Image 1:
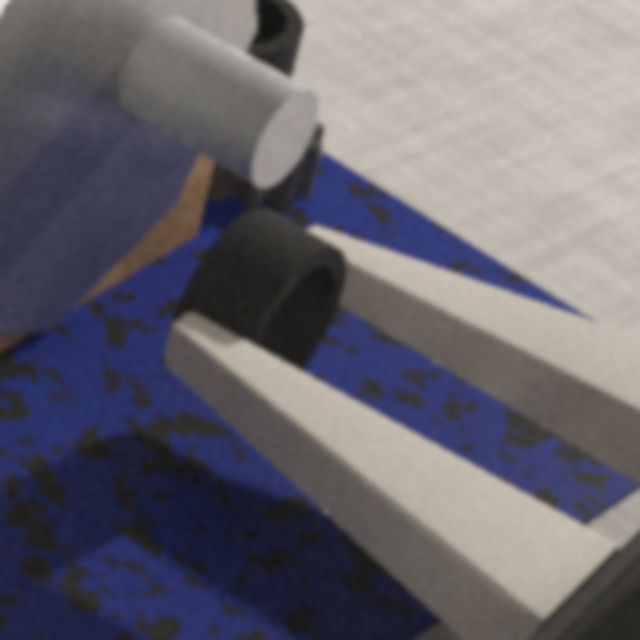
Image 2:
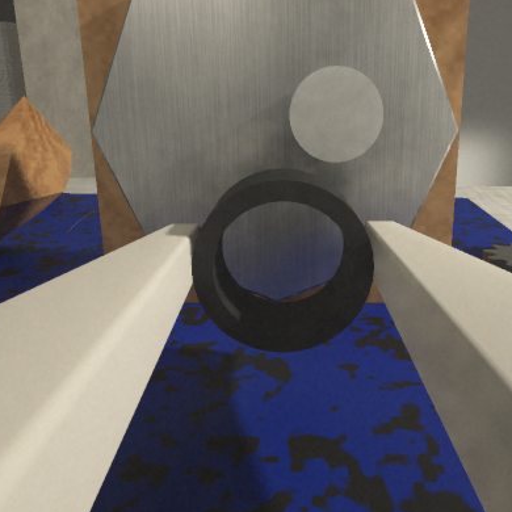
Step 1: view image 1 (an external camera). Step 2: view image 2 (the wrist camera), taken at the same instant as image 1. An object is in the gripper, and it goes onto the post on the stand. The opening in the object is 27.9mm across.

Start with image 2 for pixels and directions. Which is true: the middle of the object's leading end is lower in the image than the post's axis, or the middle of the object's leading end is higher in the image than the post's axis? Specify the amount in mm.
Lower, 29.4 mm

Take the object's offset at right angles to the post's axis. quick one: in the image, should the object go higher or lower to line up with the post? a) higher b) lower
a

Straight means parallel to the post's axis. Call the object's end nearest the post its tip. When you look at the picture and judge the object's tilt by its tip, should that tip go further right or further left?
The tip should go further right.

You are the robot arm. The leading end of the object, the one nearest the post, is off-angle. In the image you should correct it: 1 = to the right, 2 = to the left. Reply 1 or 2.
1

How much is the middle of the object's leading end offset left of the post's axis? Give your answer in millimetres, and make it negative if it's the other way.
11.8

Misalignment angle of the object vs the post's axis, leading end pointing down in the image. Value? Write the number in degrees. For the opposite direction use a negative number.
-1
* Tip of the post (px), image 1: (285, 139)
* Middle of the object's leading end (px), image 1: (221, 291)
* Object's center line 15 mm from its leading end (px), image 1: (287, 329)
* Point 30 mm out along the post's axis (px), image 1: (418, 213)
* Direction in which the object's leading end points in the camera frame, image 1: [-0.77, -0.44, 0.45]
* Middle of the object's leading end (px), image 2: (283, 246)
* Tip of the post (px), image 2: (336, 115)
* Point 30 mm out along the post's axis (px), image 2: (347, 118)
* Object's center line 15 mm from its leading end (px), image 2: (283, 268)
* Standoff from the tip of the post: 1.1 mm
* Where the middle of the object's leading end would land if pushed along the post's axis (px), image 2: (283, 244)
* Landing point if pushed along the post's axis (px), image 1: (216, 288)

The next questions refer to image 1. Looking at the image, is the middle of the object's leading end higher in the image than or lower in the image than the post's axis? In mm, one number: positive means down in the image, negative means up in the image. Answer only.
30.7
